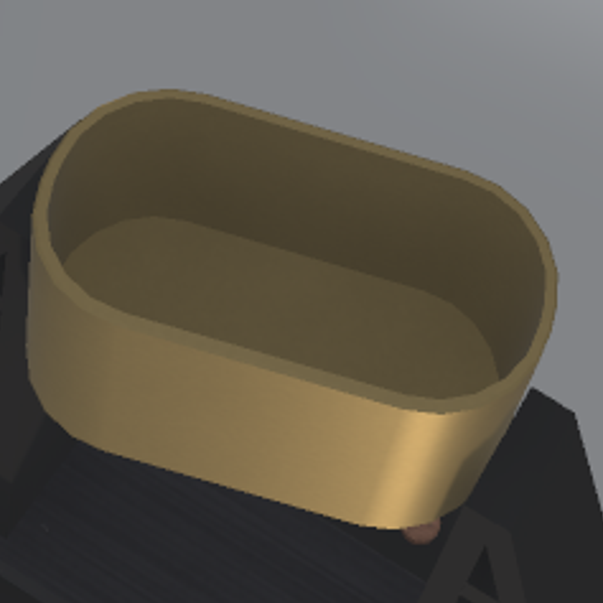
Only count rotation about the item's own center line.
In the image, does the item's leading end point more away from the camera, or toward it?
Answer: Toward
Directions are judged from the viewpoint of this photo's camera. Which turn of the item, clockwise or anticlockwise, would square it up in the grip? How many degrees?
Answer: Clockwise, 16°
